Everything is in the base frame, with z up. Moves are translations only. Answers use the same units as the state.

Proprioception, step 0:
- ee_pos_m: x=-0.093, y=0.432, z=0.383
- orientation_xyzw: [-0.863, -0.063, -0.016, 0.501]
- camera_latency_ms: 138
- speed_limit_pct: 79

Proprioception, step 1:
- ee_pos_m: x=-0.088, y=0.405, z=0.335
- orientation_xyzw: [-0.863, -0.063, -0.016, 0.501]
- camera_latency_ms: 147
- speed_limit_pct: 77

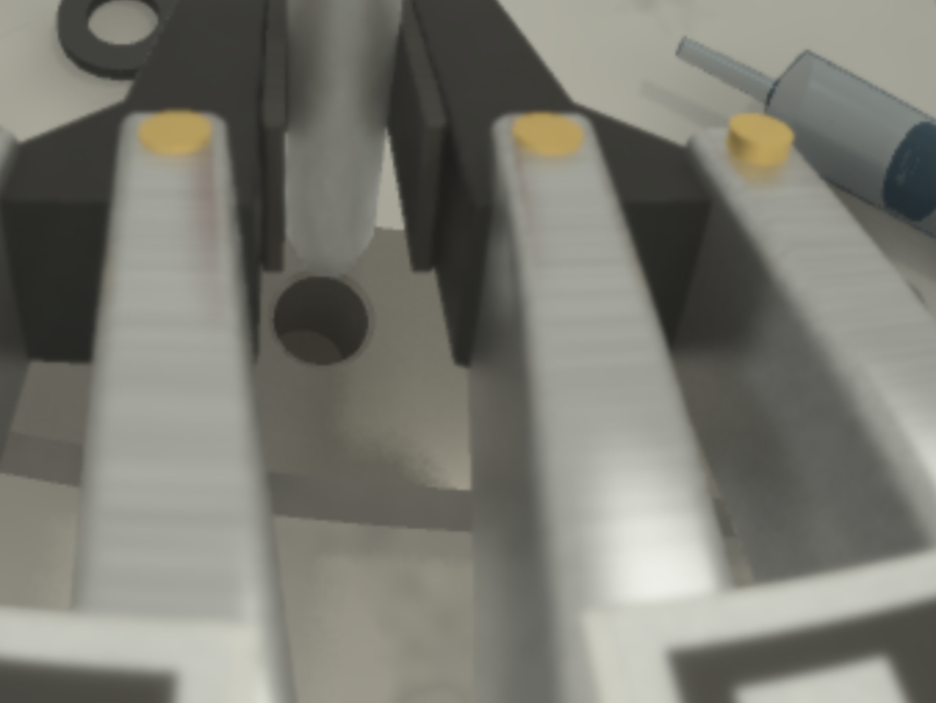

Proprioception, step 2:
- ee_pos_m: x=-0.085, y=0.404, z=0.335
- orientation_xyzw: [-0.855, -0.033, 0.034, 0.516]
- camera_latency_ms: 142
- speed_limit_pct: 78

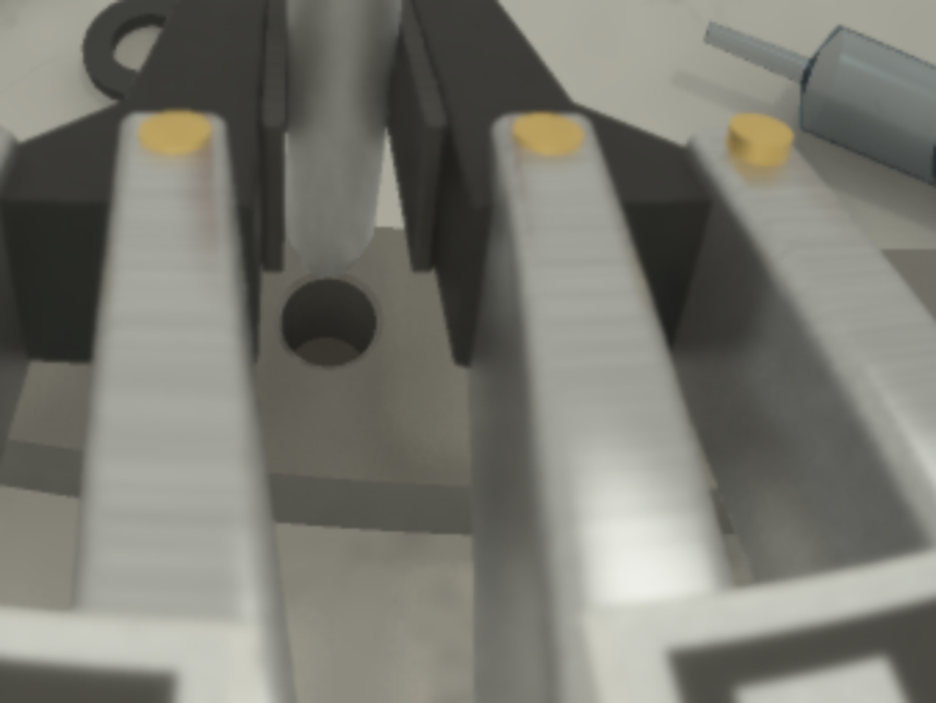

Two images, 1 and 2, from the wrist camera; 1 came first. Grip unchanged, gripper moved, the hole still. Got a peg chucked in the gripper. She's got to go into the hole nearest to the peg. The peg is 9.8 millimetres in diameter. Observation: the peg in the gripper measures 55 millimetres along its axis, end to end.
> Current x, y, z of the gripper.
x=-0.085, y=0.404, z=0.335
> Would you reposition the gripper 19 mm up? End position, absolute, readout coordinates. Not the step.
x=-0.085, y=0.404, z=0.354
